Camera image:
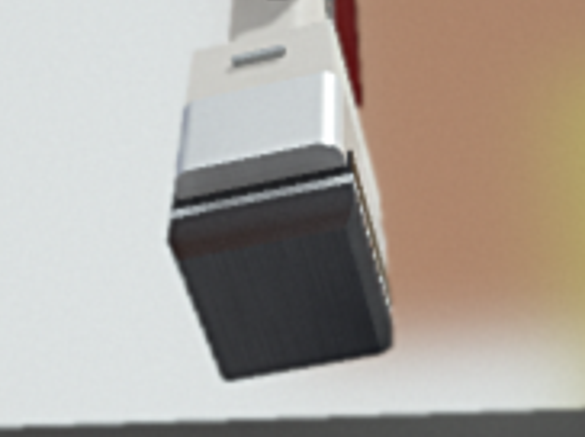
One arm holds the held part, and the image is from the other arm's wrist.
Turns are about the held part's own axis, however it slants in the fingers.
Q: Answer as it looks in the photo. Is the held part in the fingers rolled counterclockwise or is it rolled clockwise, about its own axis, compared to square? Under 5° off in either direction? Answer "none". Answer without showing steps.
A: Counterclockwise
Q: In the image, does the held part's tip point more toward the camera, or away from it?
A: Toward
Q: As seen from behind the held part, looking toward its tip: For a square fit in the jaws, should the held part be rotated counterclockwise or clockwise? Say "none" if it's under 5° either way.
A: Counterclockwise
